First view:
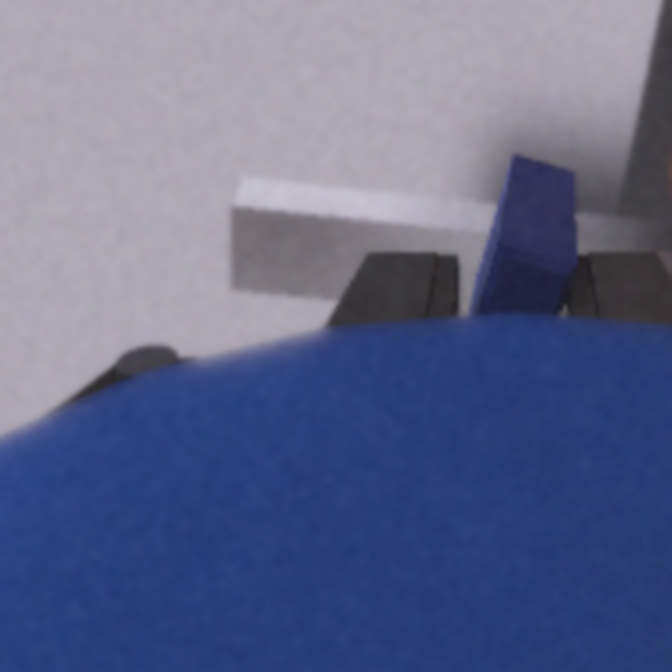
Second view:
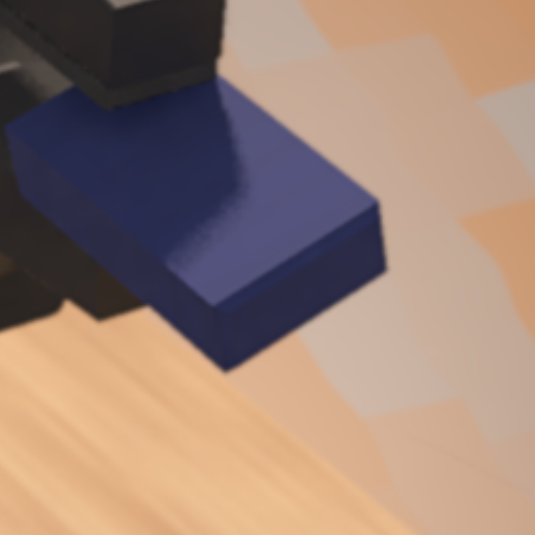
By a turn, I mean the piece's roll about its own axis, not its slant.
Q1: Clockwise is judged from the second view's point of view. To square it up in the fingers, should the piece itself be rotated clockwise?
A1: yes
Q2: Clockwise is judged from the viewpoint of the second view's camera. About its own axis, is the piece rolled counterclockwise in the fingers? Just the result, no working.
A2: yes
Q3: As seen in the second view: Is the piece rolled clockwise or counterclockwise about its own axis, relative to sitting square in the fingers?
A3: counterclockwise
